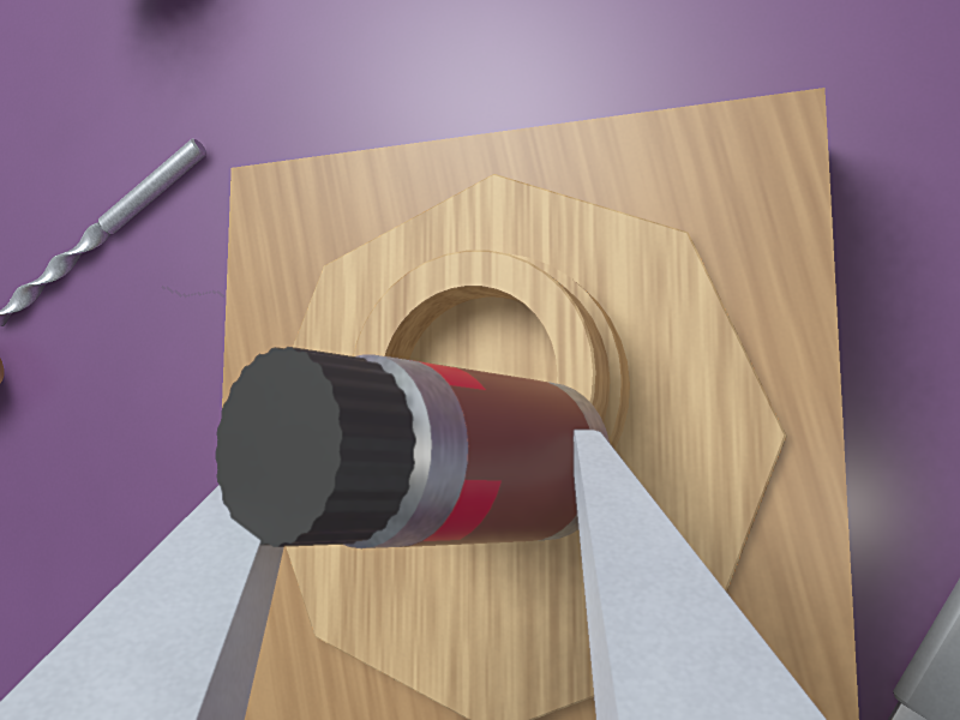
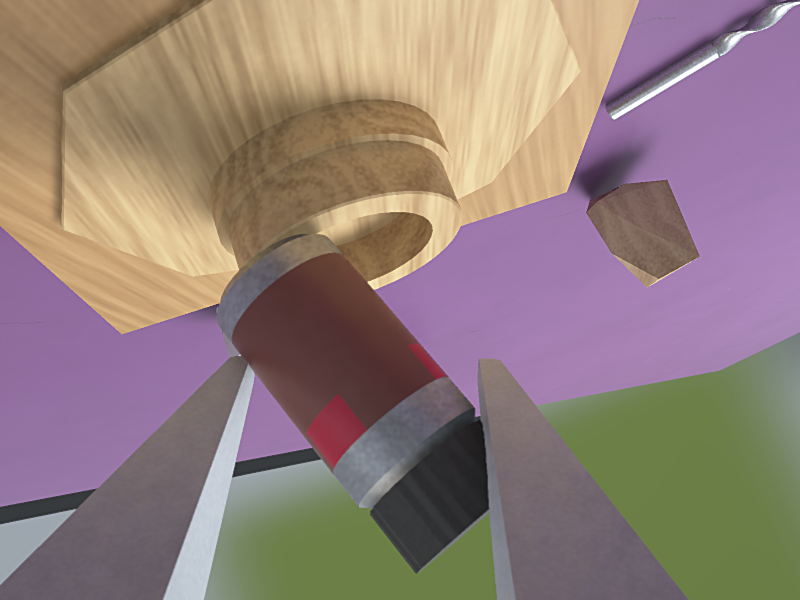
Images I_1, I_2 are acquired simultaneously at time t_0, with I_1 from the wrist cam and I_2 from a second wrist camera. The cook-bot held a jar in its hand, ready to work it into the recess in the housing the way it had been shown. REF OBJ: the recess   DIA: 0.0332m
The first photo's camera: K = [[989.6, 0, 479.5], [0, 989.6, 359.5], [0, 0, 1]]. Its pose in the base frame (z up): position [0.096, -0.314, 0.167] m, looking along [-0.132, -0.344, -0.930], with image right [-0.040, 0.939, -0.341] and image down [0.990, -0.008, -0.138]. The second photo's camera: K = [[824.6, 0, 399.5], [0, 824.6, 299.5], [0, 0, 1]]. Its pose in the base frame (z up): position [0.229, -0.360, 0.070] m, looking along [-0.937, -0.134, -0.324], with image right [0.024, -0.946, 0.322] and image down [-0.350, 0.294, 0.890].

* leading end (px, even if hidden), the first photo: (552, 461)
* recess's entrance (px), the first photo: (466, 377)
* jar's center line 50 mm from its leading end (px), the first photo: (314, 447)
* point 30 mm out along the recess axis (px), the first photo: (393, 353)
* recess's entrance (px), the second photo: (355, 255)
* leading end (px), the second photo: (269, 275)
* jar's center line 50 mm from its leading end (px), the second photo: (448, 494)
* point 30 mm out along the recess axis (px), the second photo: (403, 392)
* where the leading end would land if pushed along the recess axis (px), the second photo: (262, 251)
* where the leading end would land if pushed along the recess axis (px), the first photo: (560, 462)
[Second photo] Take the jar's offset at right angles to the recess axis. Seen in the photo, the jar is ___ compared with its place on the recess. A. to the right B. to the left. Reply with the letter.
B
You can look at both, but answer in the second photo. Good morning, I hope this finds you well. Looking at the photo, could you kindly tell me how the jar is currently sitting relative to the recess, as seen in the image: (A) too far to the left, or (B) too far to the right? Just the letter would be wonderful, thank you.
A
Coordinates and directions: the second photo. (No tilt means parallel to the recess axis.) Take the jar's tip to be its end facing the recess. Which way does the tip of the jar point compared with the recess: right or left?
Left
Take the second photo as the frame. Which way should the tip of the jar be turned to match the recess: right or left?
Right
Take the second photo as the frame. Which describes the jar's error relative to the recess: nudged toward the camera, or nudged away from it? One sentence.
It's nudged toward the camera.
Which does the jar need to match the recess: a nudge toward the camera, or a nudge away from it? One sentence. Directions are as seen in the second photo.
It needs a nudge away from the camera.
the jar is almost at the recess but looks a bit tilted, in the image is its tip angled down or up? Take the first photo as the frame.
its tip is angled up.
